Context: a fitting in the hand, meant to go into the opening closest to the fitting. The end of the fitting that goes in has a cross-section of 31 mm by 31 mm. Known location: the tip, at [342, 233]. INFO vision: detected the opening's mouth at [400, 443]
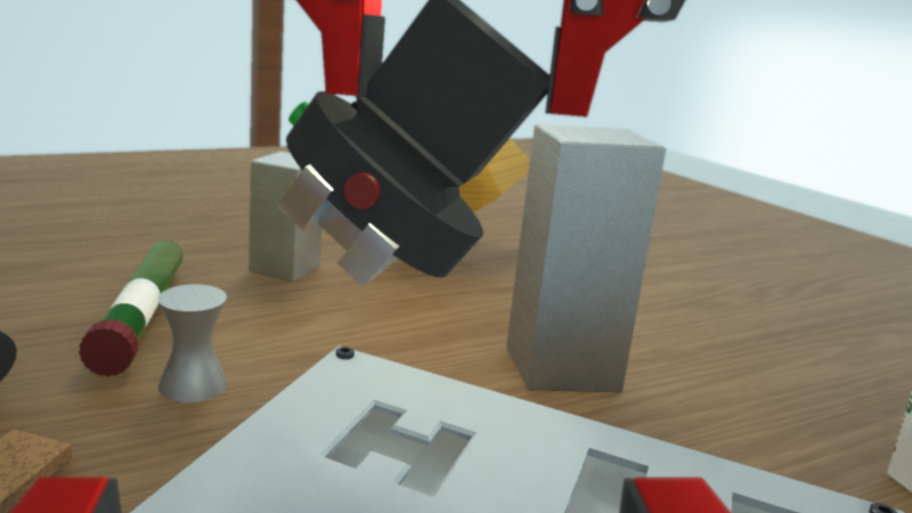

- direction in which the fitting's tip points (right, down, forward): [-0.57, 0.72, 0.40]
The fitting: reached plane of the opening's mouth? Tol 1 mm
no
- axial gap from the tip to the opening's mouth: 55.1 mm
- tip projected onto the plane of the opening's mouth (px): [332, 408]
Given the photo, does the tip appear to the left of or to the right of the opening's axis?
left
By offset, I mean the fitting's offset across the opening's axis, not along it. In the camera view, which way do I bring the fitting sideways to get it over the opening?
To the right
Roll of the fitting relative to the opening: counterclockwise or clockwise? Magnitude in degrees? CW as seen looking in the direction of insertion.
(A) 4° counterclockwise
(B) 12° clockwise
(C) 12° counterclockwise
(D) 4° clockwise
A
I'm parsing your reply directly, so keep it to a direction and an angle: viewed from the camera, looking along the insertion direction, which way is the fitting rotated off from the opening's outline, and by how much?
counterclockwise 4°
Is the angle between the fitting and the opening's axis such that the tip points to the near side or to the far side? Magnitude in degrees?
11° to the far side
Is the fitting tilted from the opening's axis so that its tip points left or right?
left
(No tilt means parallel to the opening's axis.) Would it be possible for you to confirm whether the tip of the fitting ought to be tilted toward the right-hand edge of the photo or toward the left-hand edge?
It ought to be tilted toward the right-hand edge.
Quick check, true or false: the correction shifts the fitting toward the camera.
True
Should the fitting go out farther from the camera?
No
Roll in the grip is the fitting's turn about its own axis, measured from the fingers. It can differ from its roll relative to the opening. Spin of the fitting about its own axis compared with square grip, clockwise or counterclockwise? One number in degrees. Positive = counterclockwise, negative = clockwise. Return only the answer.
-8
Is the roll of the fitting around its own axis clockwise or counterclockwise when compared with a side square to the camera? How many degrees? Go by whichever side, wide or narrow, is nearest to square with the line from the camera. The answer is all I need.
10° clockwise
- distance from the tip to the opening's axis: 25.2 mm
